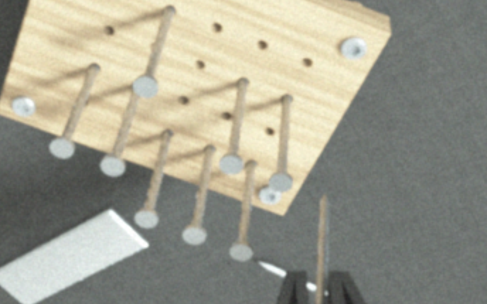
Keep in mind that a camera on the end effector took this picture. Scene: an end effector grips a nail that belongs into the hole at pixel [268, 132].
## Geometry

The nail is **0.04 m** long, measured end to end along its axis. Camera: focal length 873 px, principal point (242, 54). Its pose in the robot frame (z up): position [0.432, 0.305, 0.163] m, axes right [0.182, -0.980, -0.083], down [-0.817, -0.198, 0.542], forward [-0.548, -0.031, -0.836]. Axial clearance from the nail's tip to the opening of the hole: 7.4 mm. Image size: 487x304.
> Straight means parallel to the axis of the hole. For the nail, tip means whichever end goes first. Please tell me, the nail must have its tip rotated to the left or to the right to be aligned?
To the left.
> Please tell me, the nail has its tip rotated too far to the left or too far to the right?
Too far to the right.
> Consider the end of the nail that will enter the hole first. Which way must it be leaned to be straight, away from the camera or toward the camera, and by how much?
Toward the camera, 5°
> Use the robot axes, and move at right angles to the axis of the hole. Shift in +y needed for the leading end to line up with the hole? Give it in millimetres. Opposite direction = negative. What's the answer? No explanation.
14
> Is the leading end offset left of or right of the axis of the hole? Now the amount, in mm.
right, 13 mm
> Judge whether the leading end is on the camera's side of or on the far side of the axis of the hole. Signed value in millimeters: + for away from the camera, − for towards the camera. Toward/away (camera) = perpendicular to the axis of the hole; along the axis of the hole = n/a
10
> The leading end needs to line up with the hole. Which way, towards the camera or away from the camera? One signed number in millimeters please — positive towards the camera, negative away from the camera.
10
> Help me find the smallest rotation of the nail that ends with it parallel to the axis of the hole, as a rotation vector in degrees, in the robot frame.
[3, -5, 0]
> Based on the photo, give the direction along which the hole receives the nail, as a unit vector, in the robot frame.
[0.00, 0.00, -1.00]
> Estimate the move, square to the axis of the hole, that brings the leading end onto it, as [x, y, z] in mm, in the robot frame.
[7.5, 14.3, 0.0]
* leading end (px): (325, 194)
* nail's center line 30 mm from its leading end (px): (320, 292)
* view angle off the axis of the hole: 38 degrees
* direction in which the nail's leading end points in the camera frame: [0.11, -0.46, 0.88]
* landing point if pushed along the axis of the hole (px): (325, 171)
